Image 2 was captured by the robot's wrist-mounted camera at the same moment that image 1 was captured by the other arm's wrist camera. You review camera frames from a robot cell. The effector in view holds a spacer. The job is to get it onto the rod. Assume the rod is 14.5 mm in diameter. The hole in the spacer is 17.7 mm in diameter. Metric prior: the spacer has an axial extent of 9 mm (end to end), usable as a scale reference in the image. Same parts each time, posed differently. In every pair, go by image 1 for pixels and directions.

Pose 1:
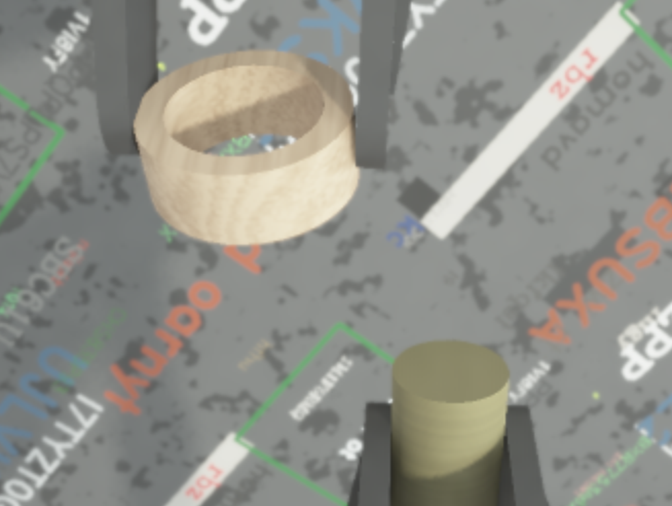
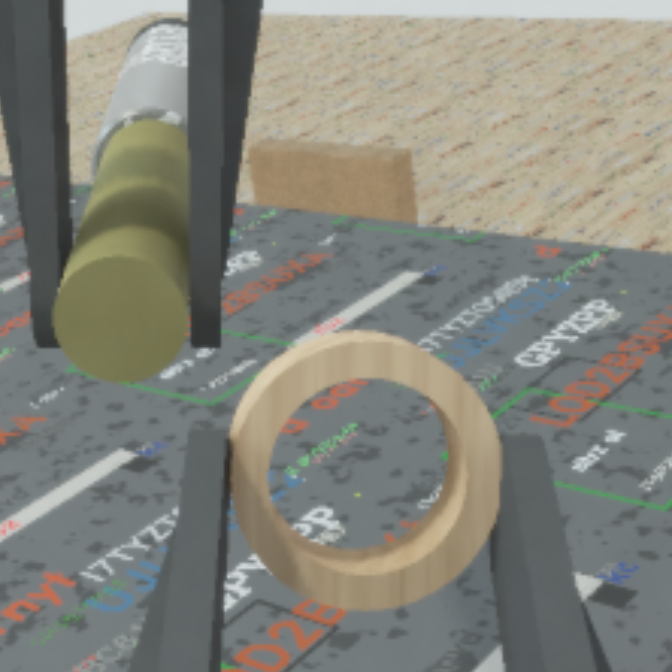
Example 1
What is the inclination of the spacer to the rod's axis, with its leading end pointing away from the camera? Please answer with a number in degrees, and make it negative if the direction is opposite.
15
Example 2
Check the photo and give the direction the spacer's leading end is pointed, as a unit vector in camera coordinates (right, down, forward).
[0.05, 0.68, 0.73]
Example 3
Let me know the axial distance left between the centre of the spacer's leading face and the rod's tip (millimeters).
22.4

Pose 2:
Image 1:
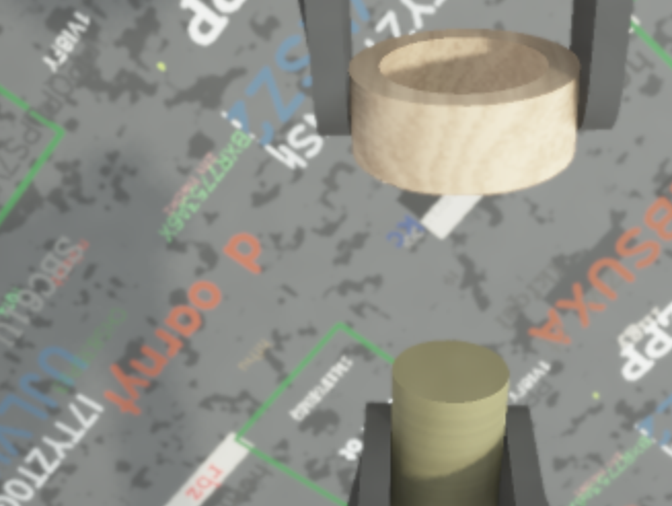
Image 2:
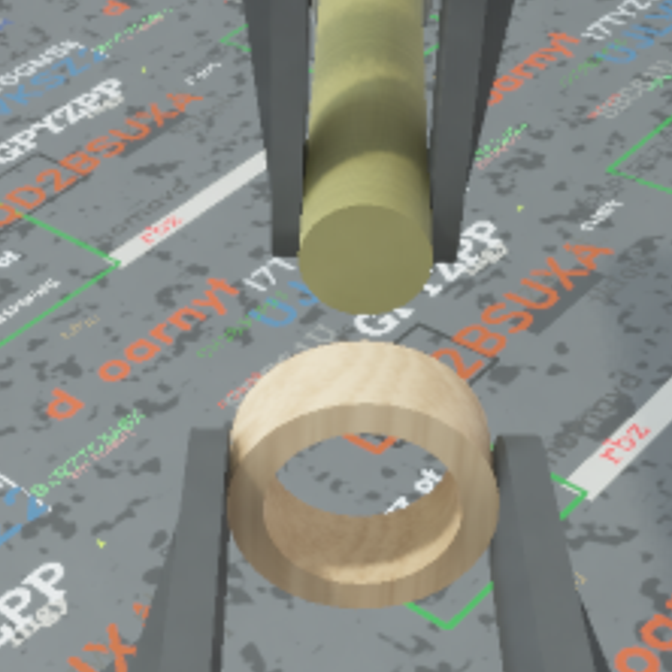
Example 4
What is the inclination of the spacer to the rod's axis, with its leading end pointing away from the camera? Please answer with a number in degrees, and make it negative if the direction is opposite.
3
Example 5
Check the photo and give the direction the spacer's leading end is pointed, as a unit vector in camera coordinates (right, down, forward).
[0.04, 0.82, 0.57]
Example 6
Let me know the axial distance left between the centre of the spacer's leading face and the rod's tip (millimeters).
27.7
